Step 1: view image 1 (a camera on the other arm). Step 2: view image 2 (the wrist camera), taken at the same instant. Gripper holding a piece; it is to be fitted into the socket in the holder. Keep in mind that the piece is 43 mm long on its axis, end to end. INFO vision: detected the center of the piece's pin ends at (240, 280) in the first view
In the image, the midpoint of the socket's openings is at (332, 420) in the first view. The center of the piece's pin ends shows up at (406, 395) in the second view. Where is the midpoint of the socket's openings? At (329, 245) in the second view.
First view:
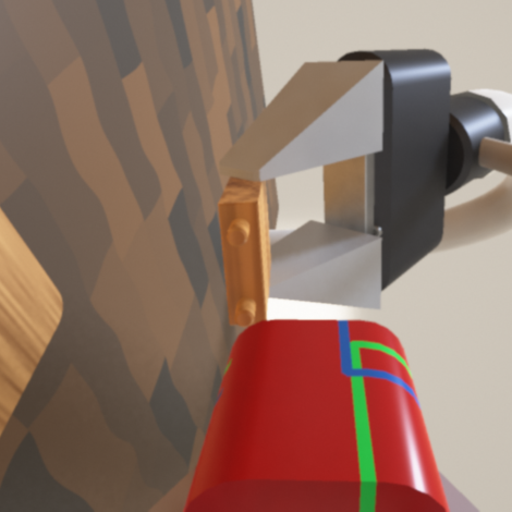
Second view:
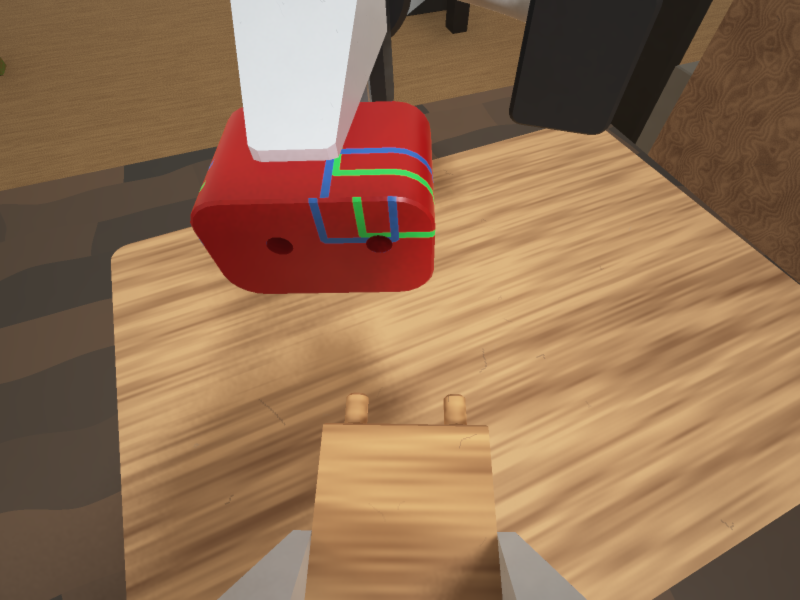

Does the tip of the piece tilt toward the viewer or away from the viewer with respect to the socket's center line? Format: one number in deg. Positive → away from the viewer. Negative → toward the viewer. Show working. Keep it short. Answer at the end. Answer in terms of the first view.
Tip at (240, 280)
30 mm back along its center line: (250, 231)
If it were straight, that would be at (258, 230)
The difference has a component of 2.0 px away from the viewer
At about 3.19 px/mm, that's 2.0 / 3.19 = 0.6 mm
Its back end leans asin(0.6 / 30) = 1° that way, so its tip points toward the viewer
Answer: -1
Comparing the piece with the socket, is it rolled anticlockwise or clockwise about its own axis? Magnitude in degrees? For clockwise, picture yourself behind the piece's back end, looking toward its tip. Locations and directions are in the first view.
clockwise, 2°
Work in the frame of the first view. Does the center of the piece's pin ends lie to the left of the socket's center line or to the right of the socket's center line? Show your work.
Tip at (240, 280), socket at (332, 420)
Gap along the axis ≈ 24.6 mm
Pushed straight in, it lands at (216, 348)
Its miss has a component of 124.5 px to the left
Scale that way ≈ 5.6 px/mm
Offset = 124.5 / 5.6 = 22.2 mm
Answer: left
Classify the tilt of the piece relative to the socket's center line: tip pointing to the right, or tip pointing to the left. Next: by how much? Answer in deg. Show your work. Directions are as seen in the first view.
Tip at (240, 280)
30 mm back along its center line: (250, 231)
If it were straight, that would be at (258, 230)
The difference has a component of 7.7 px to the left
At about 3.45 px/mm, that's 7.7 / 3.45 = 2.2 mm
Its back end leans asin(2.2 / 30) = 4° that way, so its tip points to the right
Answer: right, 4°
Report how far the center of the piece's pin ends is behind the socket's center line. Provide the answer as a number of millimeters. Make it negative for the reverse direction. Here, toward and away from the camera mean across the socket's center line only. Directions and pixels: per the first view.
-12.4
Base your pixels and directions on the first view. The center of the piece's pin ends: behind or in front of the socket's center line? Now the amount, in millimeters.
in front, 12.4 mm
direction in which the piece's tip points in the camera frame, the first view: [0.05, 0.28, -0.96]
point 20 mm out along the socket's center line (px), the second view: (317, 330)
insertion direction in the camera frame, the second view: [0.00, -0.84, 0.55]
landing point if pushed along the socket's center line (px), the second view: (406, 299)
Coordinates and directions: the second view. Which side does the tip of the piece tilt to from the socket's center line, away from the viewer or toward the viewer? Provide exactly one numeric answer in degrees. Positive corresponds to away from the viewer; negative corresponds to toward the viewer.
-4
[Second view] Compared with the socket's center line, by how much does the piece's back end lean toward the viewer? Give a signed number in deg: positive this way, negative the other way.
-4
